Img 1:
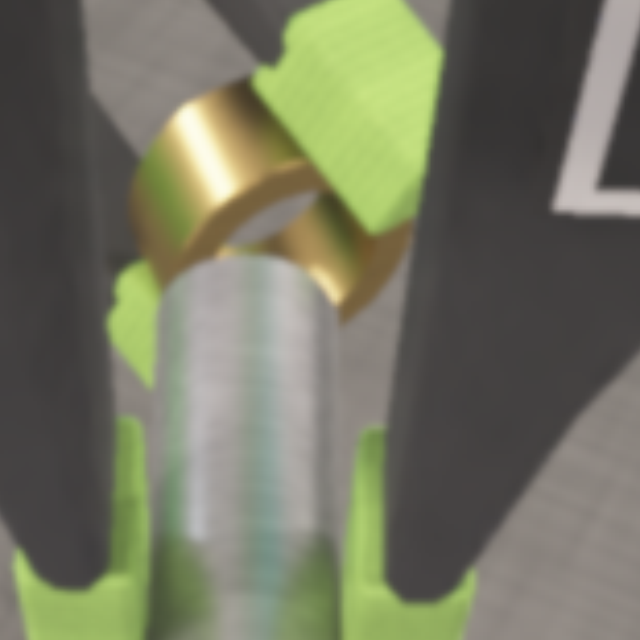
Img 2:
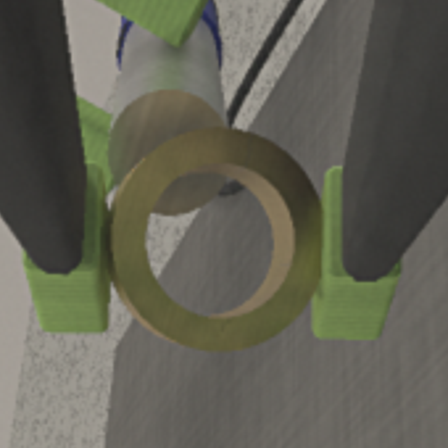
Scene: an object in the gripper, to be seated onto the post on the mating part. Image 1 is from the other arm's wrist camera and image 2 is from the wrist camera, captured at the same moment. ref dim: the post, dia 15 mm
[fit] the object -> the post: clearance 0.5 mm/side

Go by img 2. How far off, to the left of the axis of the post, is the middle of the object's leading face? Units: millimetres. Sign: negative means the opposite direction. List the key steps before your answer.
Leading end at x=205, y=244, post at x=169, y=154
Gap along the axis ≈ 13.2 mm
Pushed straight on, it lands at x=202, y=209
Its miss has a component of 30.9 px right
Scale that way ≈ 8.23 px/mm
Offset = 30.9 / 8.23 = 3.8 mm
Final answer: -3.8
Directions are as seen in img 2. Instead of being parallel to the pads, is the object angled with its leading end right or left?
left
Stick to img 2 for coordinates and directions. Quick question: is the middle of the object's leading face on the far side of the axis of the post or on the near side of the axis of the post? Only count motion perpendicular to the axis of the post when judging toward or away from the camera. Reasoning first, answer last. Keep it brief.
Img 2: leading end at x=205, y=244, post at x=169, y=154
Img 1: leading end at x=292, y=264, post at x=246, y=324
Let g be the gap along the axis, d the offset away from img 2's camera, and s the offset to the right in img 2
s ≈ 3.8 mm
In img 2 it looks 9.8 mm out along the axis: 0.25 g + 0.97 d - 0.05 s = 9.8
In img 1 it looks 5.0 mm out along the axis: 0.73 g - 0.35 d - 0.59 s = 5.0
Solving: g = 13.2 mm, d = 6.9 mm
Final answer: far side
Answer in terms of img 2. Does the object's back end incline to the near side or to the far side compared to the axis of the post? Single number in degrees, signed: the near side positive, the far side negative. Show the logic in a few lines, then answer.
Leading end at x=205, y=244
10 mm back along its center line: x=220, y=241
If it were straight, that would be at x=207, y=275
The difference has a component of 30.8 px to the near side
At about 9.07 px/mm, that's 30.8 / 9.07 = 3.4 mm
Its back end leans asin(3.4 / 10) = 20° that way, so its leading end points to the far side
Final answer: +20
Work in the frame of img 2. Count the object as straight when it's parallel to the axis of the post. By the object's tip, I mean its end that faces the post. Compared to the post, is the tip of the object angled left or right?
Left.
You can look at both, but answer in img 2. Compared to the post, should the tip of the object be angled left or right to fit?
Right.
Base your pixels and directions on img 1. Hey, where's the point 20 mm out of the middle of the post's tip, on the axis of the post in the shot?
x=248, y=145
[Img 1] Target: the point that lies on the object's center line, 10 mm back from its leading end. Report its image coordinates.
x=251, y=181
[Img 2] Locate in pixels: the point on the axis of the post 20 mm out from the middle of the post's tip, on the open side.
x=169, y=204
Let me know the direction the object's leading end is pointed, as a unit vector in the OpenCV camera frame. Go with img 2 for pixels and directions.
[-0.17, -0.20, 0.97]
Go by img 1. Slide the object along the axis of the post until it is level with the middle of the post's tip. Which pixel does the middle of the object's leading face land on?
x=293, y=382
